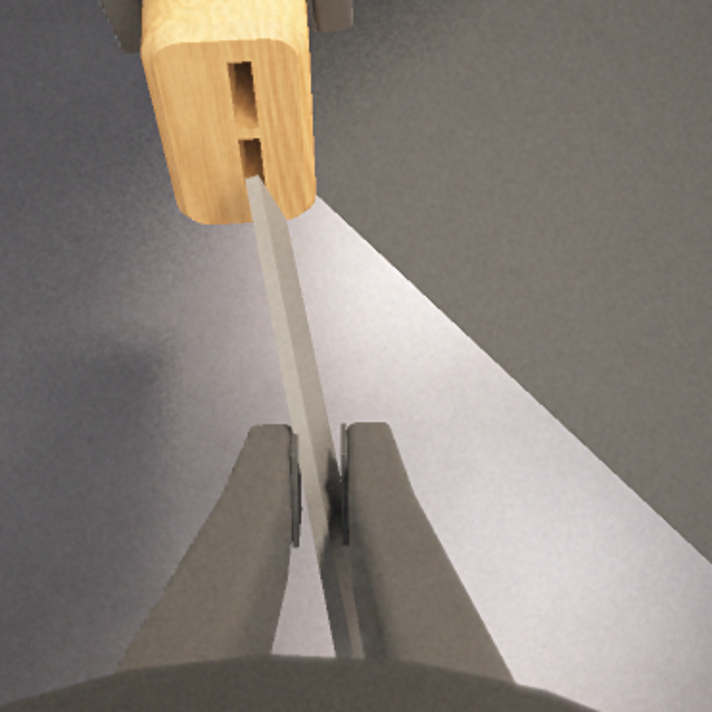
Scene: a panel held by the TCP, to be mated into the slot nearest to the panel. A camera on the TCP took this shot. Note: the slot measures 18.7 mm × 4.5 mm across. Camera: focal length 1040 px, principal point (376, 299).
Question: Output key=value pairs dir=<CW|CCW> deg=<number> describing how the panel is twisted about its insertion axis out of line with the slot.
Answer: dir=CCW deg=16
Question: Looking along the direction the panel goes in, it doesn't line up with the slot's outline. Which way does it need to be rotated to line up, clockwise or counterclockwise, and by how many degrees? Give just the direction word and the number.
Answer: clockwise 16
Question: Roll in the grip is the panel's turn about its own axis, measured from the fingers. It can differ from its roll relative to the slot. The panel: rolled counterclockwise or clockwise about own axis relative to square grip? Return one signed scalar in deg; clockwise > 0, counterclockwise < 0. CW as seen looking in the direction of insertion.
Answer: -16
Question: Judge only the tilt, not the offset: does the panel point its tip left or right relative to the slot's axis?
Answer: left
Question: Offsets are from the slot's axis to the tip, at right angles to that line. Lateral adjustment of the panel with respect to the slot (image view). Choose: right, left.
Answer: Left
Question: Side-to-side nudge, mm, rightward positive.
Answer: -2 mm
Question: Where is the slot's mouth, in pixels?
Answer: (252, 167)
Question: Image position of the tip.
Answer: (266, 199)
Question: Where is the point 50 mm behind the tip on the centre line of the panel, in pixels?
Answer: (310, 418)
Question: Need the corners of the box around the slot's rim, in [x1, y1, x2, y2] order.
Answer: [237, 138, 266, 195]
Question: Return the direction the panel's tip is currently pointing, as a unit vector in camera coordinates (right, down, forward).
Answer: [-0.21, -0.84, 0.49]
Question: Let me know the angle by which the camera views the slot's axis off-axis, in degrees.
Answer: 52 degrees
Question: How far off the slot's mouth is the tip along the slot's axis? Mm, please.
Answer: 8 mm
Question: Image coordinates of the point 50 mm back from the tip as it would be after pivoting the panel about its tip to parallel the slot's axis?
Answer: (276, 422)
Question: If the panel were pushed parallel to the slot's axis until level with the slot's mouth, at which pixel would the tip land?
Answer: (264, 169)
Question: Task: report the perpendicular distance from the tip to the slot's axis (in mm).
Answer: 3 mm
